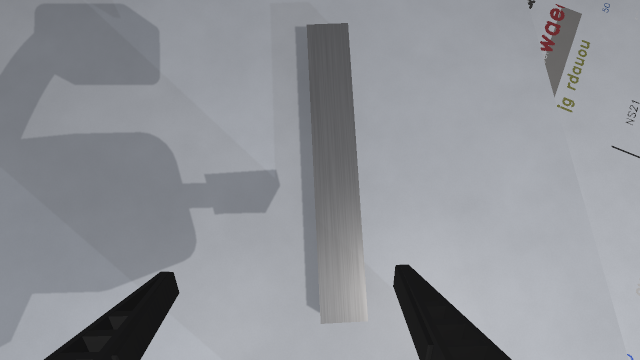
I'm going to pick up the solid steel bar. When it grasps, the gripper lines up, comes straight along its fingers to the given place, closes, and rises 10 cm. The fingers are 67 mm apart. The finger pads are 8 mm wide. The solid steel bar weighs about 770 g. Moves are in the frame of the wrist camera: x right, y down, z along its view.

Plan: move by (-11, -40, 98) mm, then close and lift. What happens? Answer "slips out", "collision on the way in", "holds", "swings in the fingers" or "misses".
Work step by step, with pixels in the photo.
Open fingertips: (236, 167) and (337, 164)
Their height above the table: 10 mm
Way in: a finger hits the solid steel bar at (341, 177).
Answer: collision on the way in

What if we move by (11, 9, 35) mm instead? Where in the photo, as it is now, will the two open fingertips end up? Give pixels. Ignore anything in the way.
(244, 273) and (398, 269)

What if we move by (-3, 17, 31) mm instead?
(207, 294) and (366, 289)
